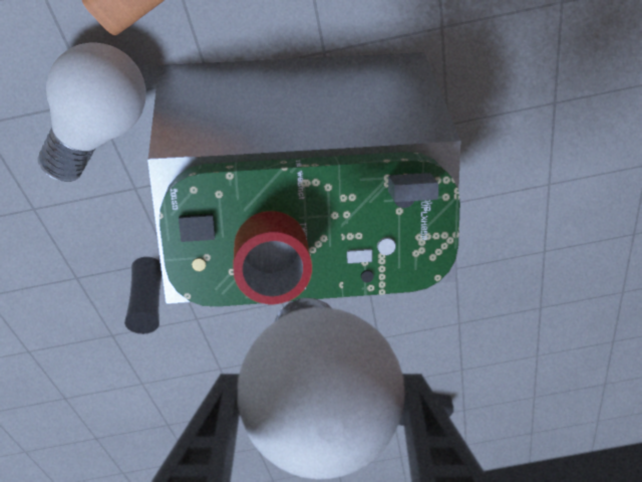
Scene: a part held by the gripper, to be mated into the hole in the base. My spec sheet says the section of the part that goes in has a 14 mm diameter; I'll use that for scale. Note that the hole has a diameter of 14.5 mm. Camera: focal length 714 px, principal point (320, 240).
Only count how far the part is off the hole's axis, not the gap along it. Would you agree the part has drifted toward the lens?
No

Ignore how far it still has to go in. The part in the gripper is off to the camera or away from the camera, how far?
Away from the camera, 2.0 mm.

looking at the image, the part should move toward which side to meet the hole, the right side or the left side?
the left side

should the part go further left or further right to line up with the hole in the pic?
further left

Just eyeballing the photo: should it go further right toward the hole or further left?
It should go further left.

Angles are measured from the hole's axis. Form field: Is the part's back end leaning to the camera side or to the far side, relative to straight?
The back end leans 9° to the camera side.

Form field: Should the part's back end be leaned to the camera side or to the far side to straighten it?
The back end should be leaned 9° to the far side.
